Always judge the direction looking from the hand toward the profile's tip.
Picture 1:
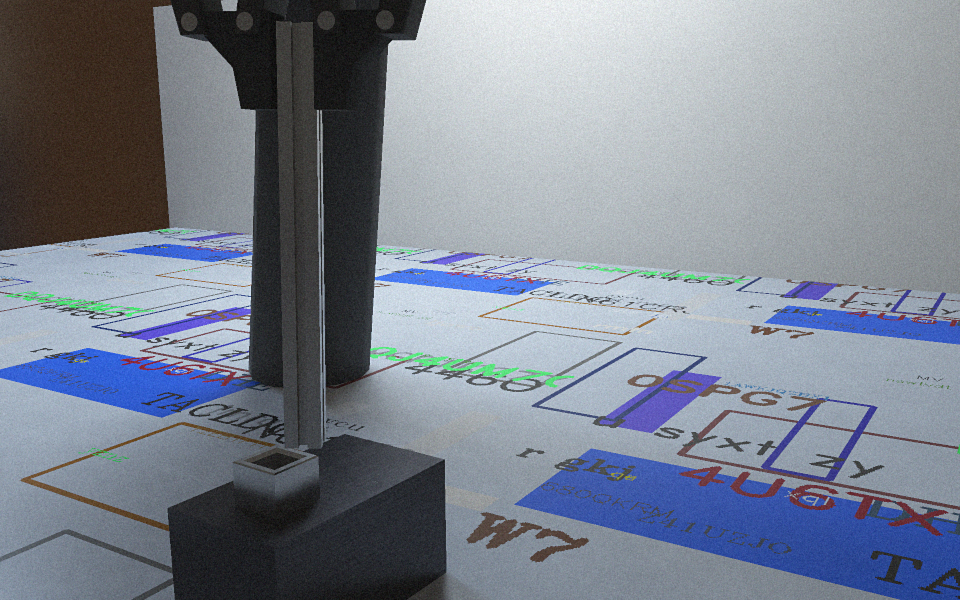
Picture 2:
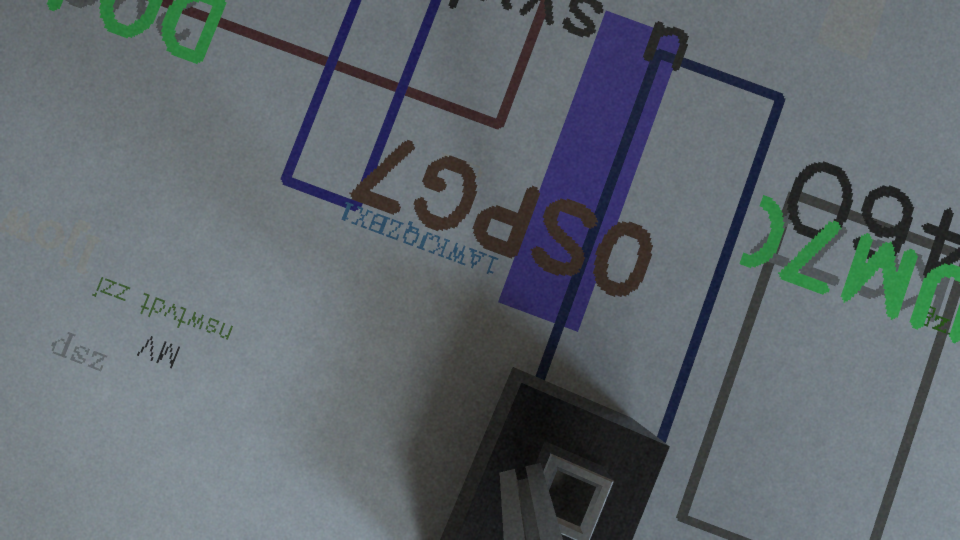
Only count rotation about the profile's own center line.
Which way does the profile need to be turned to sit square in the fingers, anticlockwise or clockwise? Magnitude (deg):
12° clockwise
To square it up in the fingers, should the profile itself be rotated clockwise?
Yes
